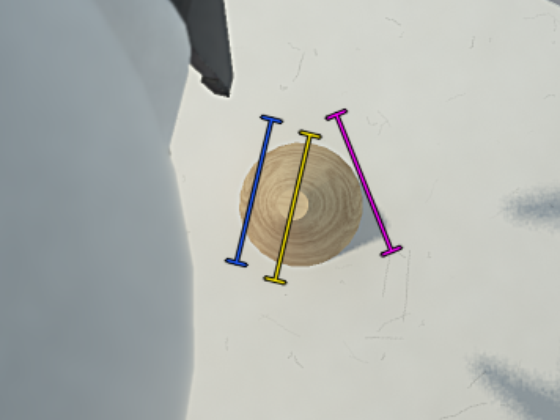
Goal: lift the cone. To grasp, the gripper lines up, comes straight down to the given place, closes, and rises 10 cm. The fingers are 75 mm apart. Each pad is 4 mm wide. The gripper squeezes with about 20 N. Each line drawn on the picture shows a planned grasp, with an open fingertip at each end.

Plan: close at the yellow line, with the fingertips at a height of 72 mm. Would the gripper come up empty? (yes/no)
no
